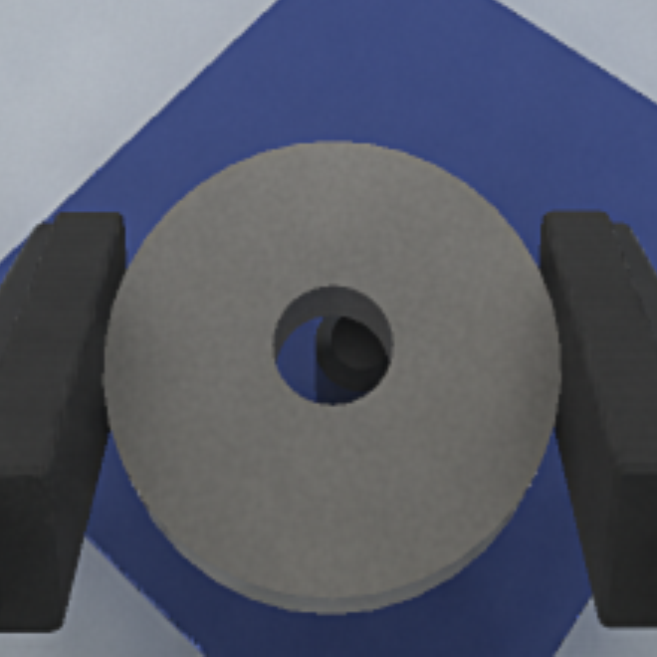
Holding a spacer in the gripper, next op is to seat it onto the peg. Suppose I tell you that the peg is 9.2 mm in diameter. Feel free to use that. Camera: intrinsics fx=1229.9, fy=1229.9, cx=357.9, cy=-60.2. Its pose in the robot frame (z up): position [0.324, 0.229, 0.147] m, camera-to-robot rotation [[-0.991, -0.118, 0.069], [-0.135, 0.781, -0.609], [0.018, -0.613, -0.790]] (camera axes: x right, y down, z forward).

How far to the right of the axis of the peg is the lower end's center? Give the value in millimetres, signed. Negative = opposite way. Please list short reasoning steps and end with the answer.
Lower end at (333, 371), peg at (361, 338)
Gap along the axis ≈ 1.7 mm
Pushed straight on, it lands at (332, 377)
Its miss has a component of 27.2 px left
Scale that way ≈ 10.34 px/mm
Offset = 27.2 / 10.34 = 2.6 mm
=> -2.6
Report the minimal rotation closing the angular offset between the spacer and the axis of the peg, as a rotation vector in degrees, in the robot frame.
[0, 0, 0]
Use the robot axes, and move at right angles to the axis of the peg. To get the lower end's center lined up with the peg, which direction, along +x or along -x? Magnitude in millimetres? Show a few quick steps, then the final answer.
Move right ≈ 2.6 mm, along [-0.99, -0.11, 0.00]
Move to the far side ≈ 3.9 mm, along [0.11, -0.99, 0.00]
x: 2.6 × -0.99 + 3.9 × 0.11 = -2.1 mm
=> -x, 2.1 mm
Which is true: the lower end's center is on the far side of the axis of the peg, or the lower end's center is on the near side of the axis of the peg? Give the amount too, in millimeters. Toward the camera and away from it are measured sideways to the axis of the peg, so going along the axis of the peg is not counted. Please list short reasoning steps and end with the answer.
Lower end at (333, 371), peg at (361, 338)
Gap along the axis ≈ 1.7 mm
Pushed straight on, it lands at (332, 377)
Its miss has a component of 39.9 px to the near side
Scale that way ≈ 10.32 px/mm
Offset = 39.9 / 10.32 = 3.9 mm
=> Near side, 3.9 mm
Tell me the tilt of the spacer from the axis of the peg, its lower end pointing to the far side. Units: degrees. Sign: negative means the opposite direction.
0
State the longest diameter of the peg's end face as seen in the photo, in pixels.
61 px
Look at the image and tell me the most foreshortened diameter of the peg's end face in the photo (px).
60 px
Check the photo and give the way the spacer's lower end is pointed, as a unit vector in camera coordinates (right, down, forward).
[-0.02, 0.61, 0.79]
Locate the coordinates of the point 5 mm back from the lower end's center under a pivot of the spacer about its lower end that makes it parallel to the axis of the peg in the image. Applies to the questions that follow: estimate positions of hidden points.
(333, 353)
